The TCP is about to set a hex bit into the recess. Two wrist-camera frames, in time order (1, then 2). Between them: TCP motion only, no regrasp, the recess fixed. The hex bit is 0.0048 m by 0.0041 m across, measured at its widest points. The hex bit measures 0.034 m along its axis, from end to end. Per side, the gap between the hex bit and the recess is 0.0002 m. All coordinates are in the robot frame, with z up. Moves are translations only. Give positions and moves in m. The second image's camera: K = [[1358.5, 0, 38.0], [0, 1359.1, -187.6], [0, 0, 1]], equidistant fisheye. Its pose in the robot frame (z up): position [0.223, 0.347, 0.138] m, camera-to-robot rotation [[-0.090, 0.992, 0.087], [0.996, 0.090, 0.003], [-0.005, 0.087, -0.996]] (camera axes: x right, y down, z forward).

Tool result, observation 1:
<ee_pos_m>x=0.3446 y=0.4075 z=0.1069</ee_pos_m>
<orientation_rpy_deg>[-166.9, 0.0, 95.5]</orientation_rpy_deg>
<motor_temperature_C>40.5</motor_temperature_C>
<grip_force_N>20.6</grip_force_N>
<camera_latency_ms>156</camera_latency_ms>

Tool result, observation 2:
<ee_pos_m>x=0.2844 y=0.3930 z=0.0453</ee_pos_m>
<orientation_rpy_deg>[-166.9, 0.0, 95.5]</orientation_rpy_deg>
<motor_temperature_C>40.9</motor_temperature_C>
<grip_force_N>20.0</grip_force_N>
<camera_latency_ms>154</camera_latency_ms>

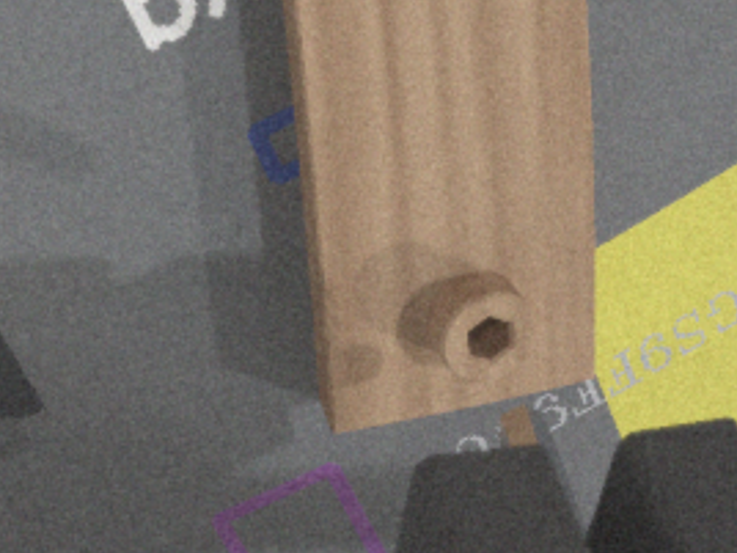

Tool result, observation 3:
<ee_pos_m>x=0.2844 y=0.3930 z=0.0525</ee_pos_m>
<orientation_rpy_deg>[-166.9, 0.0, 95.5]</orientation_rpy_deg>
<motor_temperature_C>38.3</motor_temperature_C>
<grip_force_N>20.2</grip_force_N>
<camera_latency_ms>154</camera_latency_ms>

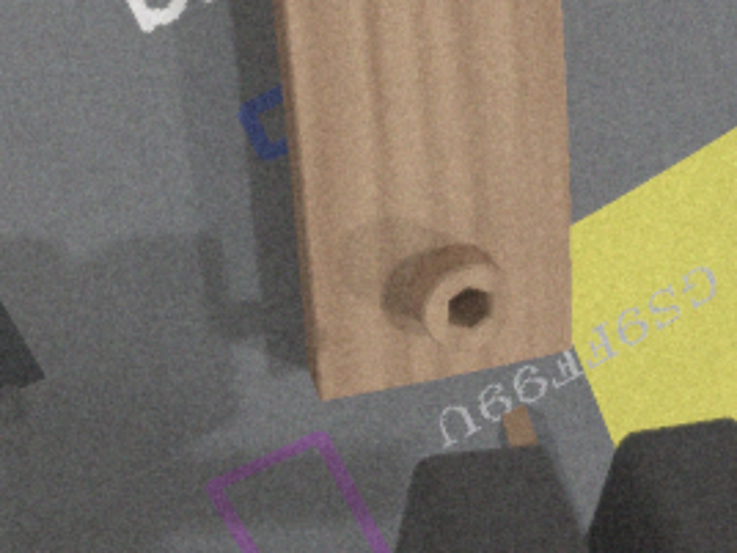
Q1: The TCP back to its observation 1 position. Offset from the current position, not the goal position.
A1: x=0.0602 y=0.0145 z=0.0544

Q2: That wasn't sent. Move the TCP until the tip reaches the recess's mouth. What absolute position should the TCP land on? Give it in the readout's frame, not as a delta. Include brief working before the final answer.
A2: Now at x=0.2844 y=0.3930 z=0.0525
Move by x=-0.0028 y=0.0002 z=-0.0194
x: 0.2844 - 0.0028 = 0.2816
y: 0.3930 + 0.0002 = 0.3932
z: 0.0525 - 0.0194 = 0.0331
Final answer: x=0.2816 y=0.3932 z=0.0331
